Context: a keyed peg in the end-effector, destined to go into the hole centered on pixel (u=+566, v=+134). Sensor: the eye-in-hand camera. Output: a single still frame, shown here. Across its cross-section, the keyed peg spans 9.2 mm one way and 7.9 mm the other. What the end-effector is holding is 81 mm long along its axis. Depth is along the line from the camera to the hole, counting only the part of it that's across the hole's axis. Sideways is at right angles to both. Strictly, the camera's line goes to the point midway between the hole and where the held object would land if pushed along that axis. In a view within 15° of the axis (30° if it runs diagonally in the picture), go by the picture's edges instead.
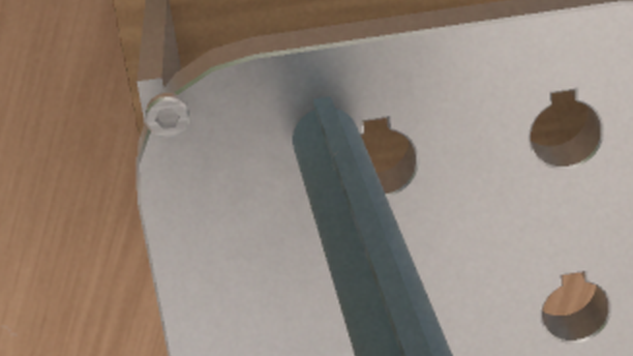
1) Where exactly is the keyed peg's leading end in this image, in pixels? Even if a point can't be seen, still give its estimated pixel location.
(324, 136)
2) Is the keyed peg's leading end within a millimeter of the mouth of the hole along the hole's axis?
yes
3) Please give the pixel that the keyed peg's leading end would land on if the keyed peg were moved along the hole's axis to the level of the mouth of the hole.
(324, 135)
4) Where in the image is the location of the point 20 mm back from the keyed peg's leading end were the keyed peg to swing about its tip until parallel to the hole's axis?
(342, 215)
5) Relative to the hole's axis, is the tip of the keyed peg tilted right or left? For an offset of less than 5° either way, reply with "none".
none
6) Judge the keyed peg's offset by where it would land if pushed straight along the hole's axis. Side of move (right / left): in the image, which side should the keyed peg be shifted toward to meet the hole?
Right
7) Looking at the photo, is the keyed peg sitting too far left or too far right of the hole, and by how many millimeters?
Too far left, 26.6 mm
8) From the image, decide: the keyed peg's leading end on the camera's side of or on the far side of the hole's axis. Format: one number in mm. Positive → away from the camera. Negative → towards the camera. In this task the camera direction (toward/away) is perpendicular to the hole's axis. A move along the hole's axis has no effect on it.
-12.7
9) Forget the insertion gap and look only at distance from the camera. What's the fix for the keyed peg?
Move it away from the camera.
